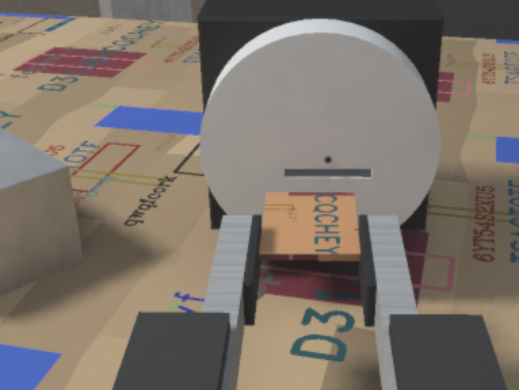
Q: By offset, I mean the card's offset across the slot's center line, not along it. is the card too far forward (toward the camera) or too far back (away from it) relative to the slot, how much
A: too far back, 2.9 mm

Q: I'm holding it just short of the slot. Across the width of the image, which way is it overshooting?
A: To the left.

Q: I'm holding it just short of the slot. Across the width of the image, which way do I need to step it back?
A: To the right.

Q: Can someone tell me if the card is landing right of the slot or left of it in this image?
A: It's landing left of it.
